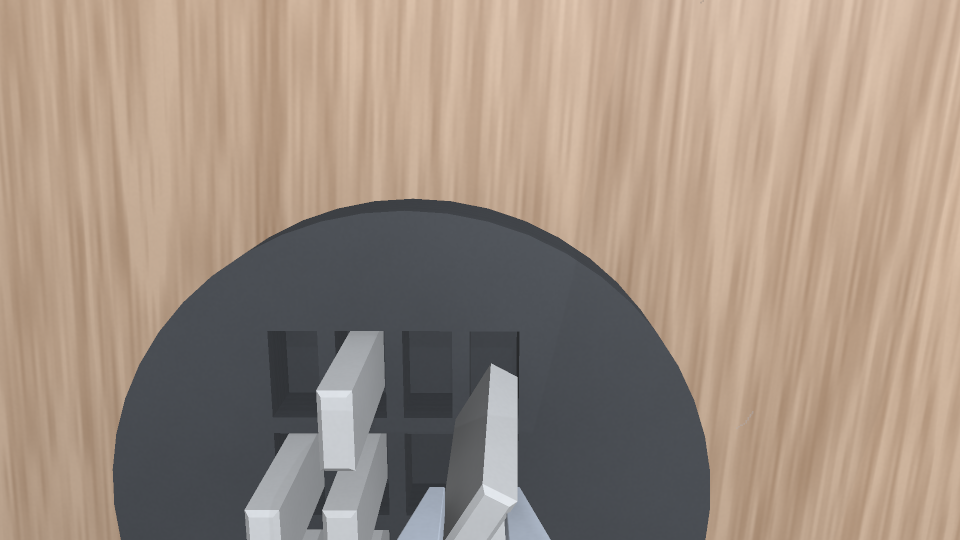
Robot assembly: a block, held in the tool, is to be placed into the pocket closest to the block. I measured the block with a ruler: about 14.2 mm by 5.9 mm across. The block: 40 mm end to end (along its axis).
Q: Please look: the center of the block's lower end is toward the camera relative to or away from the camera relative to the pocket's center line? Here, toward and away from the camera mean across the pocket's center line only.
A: Away

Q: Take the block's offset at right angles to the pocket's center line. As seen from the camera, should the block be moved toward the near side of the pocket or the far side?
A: near

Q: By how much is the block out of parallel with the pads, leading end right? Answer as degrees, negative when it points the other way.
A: 3

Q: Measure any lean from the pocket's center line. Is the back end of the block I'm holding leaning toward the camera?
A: No.

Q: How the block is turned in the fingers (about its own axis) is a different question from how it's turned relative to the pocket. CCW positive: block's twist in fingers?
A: -29°

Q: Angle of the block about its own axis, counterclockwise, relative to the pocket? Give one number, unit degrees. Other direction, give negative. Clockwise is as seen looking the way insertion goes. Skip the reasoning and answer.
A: -29
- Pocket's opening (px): (494, 375)
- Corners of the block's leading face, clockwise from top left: (492, 366), (511, 376), (480, 424), (461, 415)
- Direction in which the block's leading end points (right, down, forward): [0.05, -0.34, 0.94]
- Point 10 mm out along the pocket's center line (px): (494, 394)
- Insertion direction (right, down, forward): [0.01, -0.22, 0.97]
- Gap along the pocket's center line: 1.9 mm
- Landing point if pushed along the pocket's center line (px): (486, 392)
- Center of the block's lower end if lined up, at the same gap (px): (494, 378)
